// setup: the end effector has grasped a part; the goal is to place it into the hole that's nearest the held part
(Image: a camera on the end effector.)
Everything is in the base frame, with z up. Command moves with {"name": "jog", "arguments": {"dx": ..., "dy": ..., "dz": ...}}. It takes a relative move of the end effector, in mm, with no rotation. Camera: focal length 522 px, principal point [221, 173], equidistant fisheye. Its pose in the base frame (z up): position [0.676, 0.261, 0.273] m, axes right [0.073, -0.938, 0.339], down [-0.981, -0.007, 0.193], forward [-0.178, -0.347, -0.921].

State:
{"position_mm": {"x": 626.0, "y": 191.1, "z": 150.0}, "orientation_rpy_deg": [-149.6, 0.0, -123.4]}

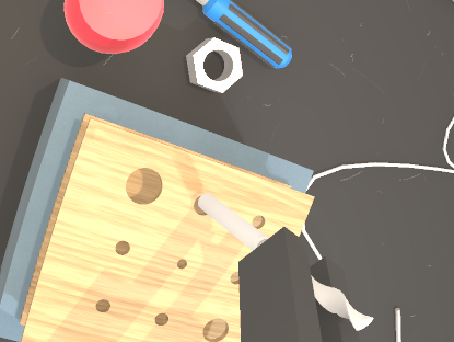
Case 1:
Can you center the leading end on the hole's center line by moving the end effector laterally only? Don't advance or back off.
{"name": "jog", "arguments": {"dx": -2.8, "dy": -1.4, "dz": 0.0}}
